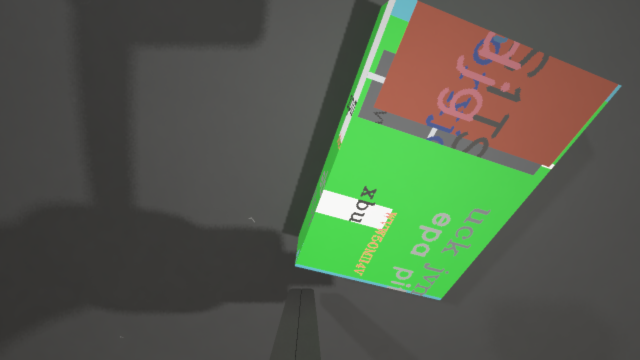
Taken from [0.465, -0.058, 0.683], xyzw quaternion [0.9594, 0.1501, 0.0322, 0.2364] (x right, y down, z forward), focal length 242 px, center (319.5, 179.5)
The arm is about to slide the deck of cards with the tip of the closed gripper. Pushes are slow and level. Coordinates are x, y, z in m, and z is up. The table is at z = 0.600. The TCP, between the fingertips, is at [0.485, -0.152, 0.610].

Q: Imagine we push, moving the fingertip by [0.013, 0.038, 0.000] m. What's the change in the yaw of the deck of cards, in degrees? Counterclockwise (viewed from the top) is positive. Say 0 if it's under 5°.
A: 0
